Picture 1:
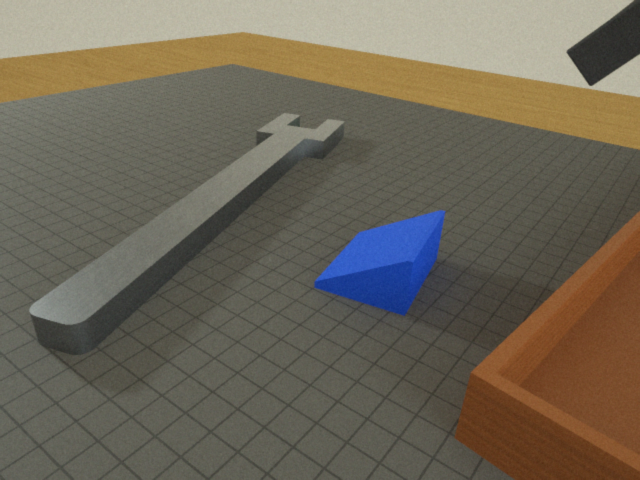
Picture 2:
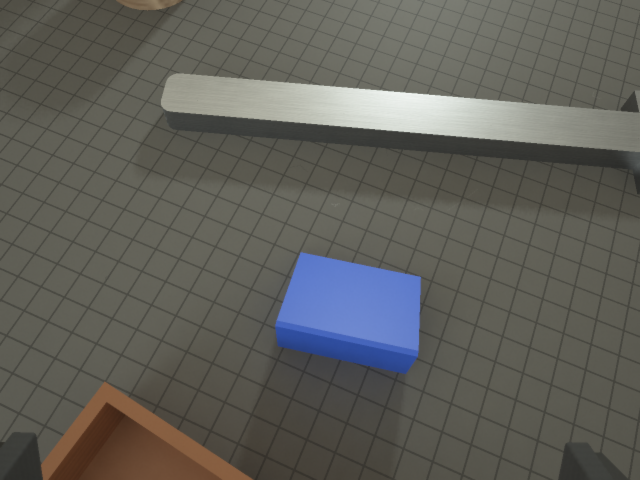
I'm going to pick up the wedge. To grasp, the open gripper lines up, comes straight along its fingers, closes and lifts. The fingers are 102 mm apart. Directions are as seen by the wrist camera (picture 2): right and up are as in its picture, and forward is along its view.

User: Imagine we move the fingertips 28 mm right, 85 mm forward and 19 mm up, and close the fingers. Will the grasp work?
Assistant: Yes.

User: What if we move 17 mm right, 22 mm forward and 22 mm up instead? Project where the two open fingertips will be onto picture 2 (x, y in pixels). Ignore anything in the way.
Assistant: (160, 334) and (590, 343)

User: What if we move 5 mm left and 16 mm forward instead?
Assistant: (53, 438) and (505, 446)
